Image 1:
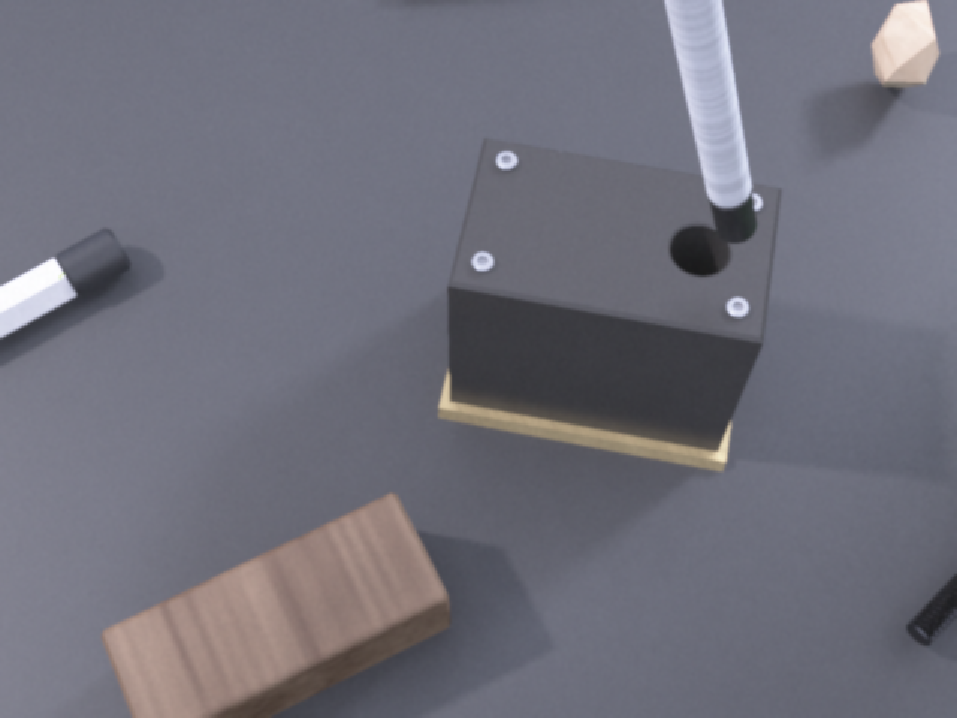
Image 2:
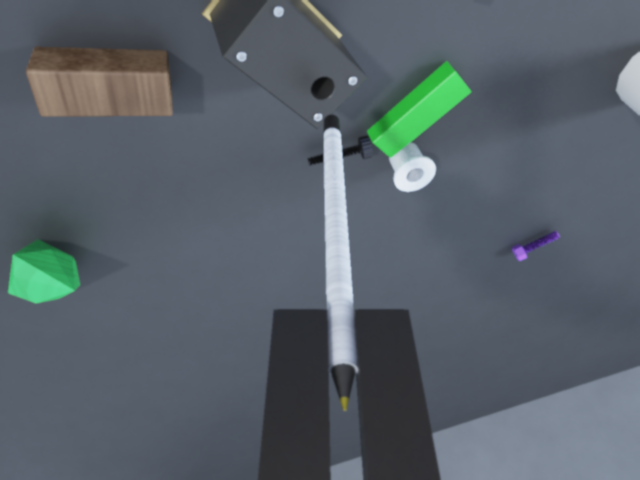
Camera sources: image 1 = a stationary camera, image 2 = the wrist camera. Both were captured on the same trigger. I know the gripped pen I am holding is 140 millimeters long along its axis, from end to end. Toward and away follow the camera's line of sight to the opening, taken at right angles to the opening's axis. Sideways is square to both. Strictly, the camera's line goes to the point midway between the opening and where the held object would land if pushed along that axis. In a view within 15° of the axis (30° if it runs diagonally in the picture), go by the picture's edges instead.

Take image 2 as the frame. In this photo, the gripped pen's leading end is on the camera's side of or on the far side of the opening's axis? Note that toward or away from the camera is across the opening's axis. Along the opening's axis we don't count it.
far side
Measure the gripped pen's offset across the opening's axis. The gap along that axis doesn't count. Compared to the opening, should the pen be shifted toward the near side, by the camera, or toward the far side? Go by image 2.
Toward the near side, 5.8 mm.
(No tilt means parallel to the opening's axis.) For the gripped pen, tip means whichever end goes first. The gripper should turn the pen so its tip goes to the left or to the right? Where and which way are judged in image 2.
So the tip goes to the left.
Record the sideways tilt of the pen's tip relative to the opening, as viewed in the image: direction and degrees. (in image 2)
Right, 11°
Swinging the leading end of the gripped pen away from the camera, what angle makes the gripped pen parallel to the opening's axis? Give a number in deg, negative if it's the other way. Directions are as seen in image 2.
-12
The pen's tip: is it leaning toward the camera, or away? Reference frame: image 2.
away
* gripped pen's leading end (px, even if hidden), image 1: [736, 228]
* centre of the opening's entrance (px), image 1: [700, 249]
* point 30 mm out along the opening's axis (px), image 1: [728, 152]
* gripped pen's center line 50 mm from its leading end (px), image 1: [704, 61]
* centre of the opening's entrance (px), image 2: [322, 88]
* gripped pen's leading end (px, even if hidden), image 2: [331, 120]
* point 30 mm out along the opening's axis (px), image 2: [342, 122]
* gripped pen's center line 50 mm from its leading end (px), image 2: [334, 183]
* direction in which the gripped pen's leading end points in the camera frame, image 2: [0.00, -0.65, 0.76]
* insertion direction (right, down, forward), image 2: [-0.27, -0.69, 0.67]
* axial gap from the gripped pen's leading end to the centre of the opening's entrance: 16.4 mm
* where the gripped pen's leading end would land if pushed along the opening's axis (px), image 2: [321, 102]
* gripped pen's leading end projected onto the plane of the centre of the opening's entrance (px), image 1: [720, 277]
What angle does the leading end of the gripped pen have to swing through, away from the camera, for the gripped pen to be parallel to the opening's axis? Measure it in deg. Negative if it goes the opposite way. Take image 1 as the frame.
-10
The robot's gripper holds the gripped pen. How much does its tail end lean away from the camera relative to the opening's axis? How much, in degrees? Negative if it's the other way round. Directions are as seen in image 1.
-10
